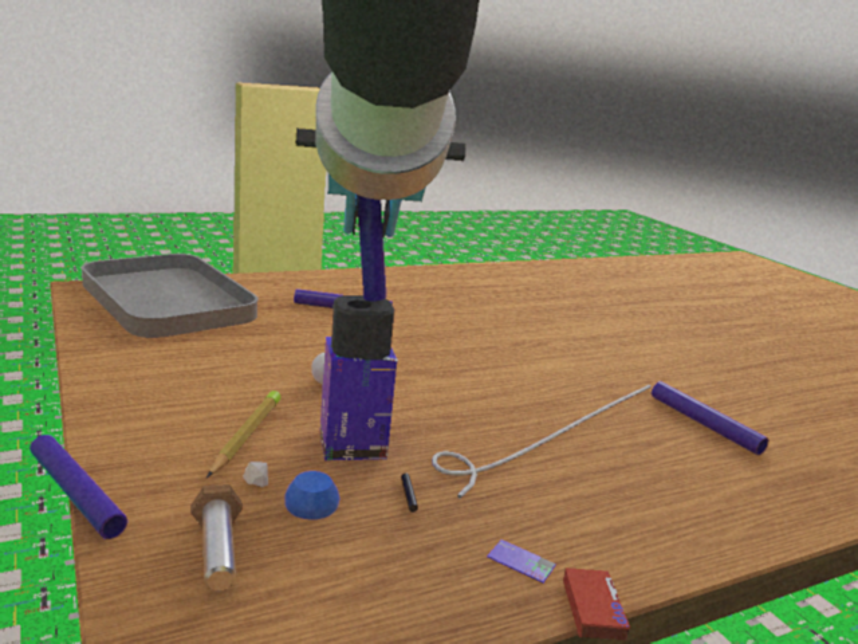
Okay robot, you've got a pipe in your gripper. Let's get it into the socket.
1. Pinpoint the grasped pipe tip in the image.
(375, 297)

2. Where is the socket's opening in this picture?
(359, 304)

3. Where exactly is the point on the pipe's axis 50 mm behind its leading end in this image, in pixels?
(370, 225)

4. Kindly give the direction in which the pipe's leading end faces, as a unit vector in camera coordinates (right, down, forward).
[0.04, 0.93, 0.36]

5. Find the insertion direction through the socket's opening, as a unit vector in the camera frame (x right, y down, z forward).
[-0.10, 0.93, 0.36]

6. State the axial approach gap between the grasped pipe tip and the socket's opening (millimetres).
3 mm

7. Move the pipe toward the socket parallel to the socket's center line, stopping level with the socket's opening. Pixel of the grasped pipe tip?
(374, 300)

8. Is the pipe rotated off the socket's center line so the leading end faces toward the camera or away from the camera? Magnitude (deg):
0°

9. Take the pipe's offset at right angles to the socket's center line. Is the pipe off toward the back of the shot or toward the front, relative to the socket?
Toward the back

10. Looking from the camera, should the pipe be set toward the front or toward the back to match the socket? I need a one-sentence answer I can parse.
It should be set toward the front.

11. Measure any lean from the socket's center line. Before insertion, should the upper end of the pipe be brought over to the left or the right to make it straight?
right

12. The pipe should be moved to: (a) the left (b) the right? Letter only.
a
